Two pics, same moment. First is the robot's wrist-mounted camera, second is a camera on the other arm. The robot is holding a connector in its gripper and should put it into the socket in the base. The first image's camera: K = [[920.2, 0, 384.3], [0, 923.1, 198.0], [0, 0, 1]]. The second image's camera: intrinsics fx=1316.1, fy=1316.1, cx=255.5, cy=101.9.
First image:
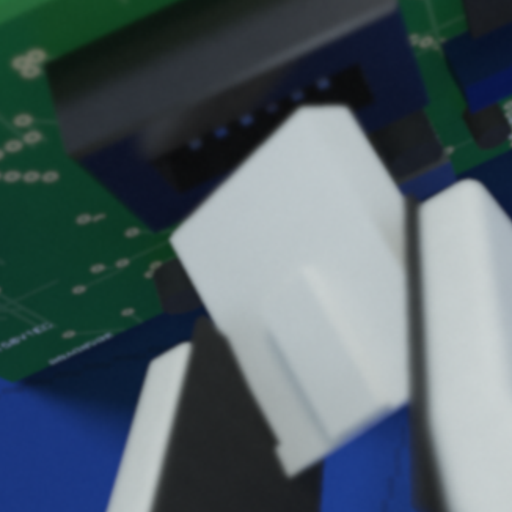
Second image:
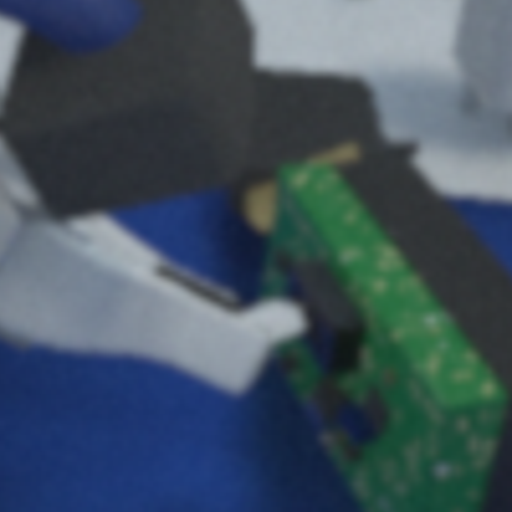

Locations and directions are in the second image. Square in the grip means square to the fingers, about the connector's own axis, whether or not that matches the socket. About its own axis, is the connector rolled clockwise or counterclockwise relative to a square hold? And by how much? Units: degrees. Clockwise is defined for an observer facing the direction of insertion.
counterclockwise, 12°

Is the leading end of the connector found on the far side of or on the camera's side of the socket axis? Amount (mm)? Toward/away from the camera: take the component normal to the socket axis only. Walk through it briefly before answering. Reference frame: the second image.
The second image: leading end at [289, 313], socket at [305, 319]
The first image: leading end at [253, 172], socket at [266, 130]
Let g be the gap along the axis, d the offset away from the second image's camera, and s the offset downward in the second image
s ≈ -1.7 mm
In the second image it looks 3.2 mm out along the axis: 0.93 g + 0.38 d = 3.2
In the first image it looks -1.8 mm across the axis (right is positive): -0.67 d + 0.74 s = -1.8
Solving: g = 3.1 mm, d = 0.8 mm
=> far side, 0.8 mm

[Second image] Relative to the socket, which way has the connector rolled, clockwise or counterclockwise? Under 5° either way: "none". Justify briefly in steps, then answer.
Across its leading end, its midline runs from [285, 303] to [293, 323]
Matched to the socket, that would run from [288, 305] to [290, 321]
So it's rolled about 33° counterclockwise
=> counterclockwise

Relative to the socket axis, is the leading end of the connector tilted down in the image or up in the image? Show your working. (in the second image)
Leading end at [289, 313]
10 mm back along its center line: [247, 332]
If it were straight, that would be at [245, 320]
The difference has a component of 12.7 px down in the image
At about 4.86 px/mm, that's 12.7 / 4.86 = 2.6 mm
Its rear end leans asin(2.6 / 10) = 15° that way, so its leading end points up in the image
=> up

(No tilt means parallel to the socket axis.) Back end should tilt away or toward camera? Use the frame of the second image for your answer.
toward

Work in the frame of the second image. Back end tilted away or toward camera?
away
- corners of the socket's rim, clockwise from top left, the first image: [147, 161], [359, 61], [376, 102], [179, 194]
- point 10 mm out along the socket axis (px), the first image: [313, 249]
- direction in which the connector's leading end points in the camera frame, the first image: [-0.51, -0.83, 0.24]
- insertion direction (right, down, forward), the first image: [-0.37, -0.80, 0.47]
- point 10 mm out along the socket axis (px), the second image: [261, 326]
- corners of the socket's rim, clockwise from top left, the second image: [293, 286], [322, 332], [318, 352], [290, 306]
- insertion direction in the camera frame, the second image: [0.93, -0.09, 0.36]
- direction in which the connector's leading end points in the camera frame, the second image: [0.88, -0.35, 0.32]
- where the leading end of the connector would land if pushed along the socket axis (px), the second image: [302, 311]
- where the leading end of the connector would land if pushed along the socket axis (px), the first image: [239, 136]

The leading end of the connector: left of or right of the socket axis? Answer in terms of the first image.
left

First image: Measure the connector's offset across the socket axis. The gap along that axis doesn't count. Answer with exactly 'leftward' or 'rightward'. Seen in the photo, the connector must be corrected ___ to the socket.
rightward
